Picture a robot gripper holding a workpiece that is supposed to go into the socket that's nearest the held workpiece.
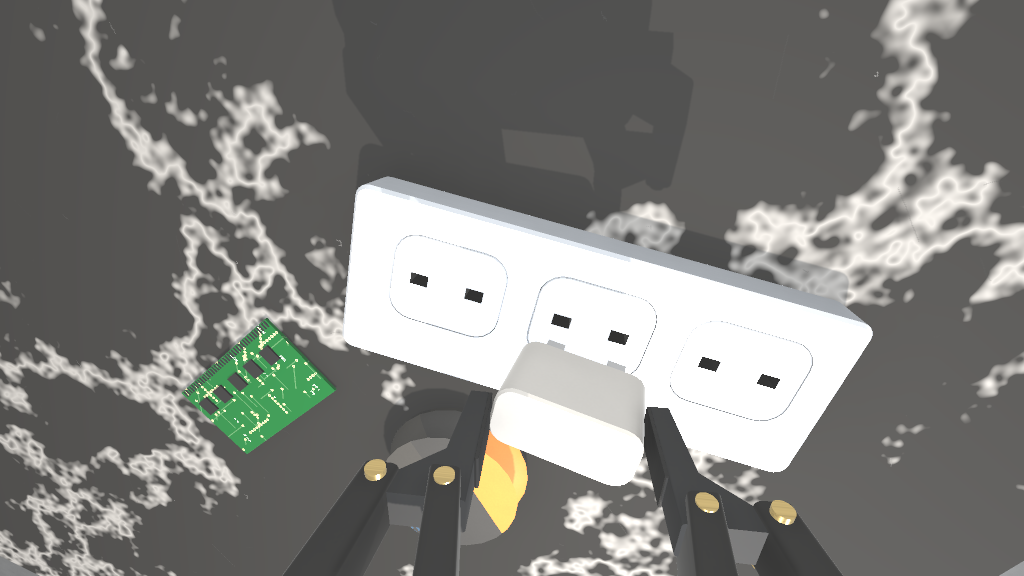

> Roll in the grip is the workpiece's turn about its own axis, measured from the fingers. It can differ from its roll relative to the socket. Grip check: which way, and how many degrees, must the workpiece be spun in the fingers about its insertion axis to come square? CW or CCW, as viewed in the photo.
CCW 11°
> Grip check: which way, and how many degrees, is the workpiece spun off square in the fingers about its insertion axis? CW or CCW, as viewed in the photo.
CW 11°
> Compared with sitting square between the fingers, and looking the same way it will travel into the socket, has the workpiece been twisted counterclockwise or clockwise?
clockwise
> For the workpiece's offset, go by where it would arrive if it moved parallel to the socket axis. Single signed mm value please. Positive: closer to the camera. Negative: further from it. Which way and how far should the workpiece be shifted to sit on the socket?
5
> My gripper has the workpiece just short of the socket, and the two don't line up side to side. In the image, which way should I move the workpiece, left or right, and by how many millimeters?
Right, 1 mm
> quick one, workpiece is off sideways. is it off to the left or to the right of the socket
to the left
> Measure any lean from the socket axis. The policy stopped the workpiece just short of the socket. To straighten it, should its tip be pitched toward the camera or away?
Its tip should be pitched toward the camera.
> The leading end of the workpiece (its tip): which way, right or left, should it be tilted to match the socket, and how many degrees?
Left, 7°
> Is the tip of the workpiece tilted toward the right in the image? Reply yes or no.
yes
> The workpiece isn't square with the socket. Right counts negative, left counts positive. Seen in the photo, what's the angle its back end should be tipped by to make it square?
-7°
